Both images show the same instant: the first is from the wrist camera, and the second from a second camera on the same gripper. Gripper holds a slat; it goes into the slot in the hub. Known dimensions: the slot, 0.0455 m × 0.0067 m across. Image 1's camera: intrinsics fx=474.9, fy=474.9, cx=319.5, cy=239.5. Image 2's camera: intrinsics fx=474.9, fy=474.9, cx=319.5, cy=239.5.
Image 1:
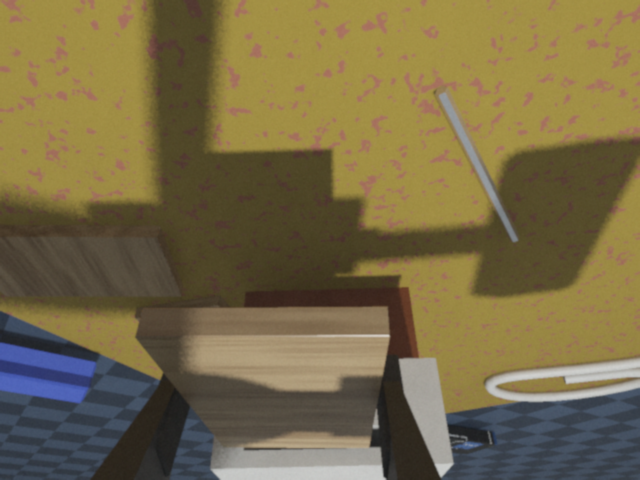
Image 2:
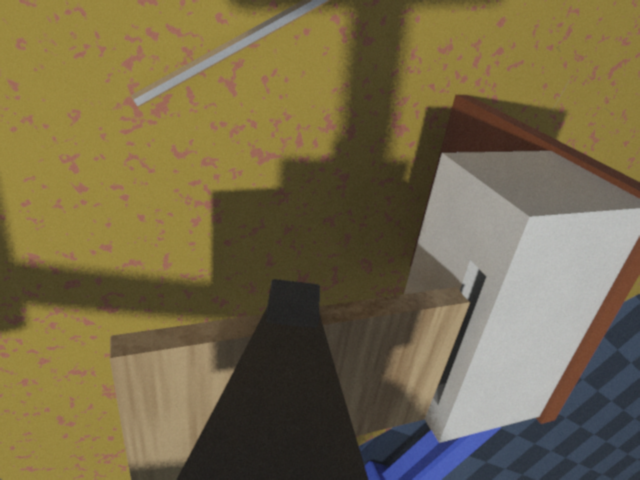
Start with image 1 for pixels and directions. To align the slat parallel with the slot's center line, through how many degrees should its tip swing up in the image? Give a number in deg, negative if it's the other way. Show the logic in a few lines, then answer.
Tip at (296, 437)
50 mm back along its center line: (279, 379)
If it were straight, that would be at (281, 379)
The difference has a component of 0.1 px down in the image
At about 4.33 px/mm, that's 0.1 / 4.33 = 0.0 mm
Its tail end leans asin(0.0 / 50) = 0° that way
So: 0
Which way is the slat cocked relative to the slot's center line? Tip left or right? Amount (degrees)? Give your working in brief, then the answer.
Tip at (296, 437)
50 mm back along its center line: (279, 379)
If it were straight, that would be at (281, 379)
The difference has a component of 1.8 px left
At about 4.41 px/mm, that's 1.8 / 4.41 = 0.4 mm
Its tail end leans asin(0.4 / 50) = 0° that way
So: 0°
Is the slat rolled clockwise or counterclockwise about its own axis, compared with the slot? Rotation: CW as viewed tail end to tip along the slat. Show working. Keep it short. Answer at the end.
Across its tip, its midline runs from (225, 437) to (368, 438)
Matched to the slot, that would run from (224, 439) to (368, 436)
So it's rolled about 2° clockwise
So: clockwise
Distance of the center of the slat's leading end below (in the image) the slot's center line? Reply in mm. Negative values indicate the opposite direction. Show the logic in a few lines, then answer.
Tip at (296, 437), slot at (316, 437)
Gap along the axis ≈ 2.7 mm
Pushed straight in, it lands at (296, 440)
Its miss has a component of 2.5 px down in the image
Scale that way ≈ 3.34 px/mm
Offset = 2.5 / 3.34 = 0.7 mm
So: +0.7
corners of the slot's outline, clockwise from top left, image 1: (245, 428), (387, 424), (389, 447), (243, 450)
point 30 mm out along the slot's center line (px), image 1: (312, 407)
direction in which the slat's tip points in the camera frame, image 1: [0.04, 0.60, 0.80]
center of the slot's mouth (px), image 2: (453, 338)
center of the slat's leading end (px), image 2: (439, 358)
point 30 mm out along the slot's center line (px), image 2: (348, 356)
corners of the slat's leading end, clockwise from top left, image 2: (457, 286), (470, 302), (425, 419), (415, 402)
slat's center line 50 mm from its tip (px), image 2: (256, 394)
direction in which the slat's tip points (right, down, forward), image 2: [0.94, -0.08, 0.34]
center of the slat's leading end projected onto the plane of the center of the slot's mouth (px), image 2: (448, 356)
